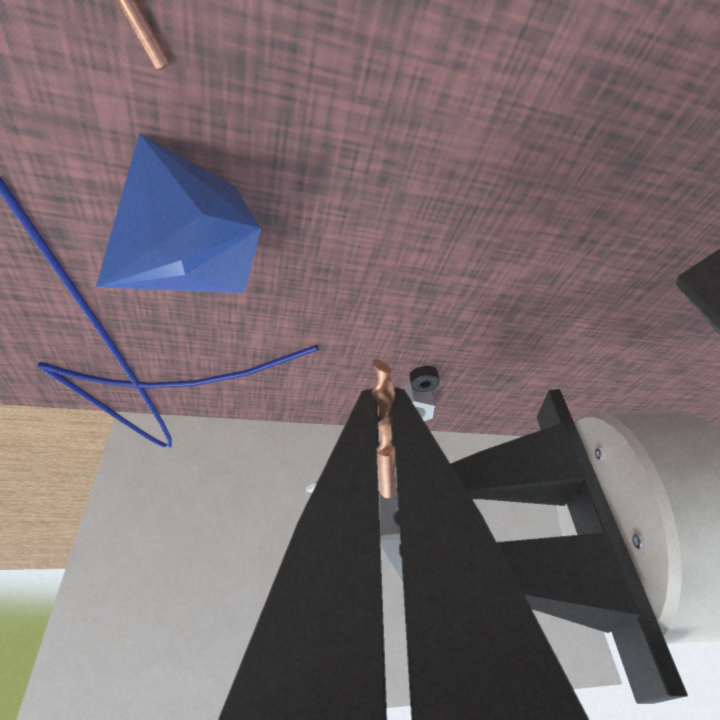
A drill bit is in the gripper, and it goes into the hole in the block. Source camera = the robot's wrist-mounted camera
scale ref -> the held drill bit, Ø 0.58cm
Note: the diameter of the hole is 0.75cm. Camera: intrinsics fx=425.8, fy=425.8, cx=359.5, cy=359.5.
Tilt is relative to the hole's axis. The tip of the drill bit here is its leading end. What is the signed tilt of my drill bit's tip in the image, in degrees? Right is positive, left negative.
-9°

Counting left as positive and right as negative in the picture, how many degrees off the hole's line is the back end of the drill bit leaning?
-9°

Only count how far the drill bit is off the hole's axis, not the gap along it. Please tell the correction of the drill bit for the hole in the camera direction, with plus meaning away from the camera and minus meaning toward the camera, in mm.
-2.2 mm

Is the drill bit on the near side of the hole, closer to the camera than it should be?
No

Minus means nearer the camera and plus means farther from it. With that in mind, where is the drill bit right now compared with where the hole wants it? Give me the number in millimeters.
+2.2 mm

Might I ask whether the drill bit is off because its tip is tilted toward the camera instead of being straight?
No

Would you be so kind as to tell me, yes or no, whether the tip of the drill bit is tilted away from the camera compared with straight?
Yes

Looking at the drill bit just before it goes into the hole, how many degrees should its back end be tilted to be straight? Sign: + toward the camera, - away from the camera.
-5°

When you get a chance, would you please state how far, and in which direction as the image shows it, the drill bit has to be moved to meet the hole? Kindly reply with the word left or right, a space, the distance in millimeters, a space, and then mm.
right 1.5 mm
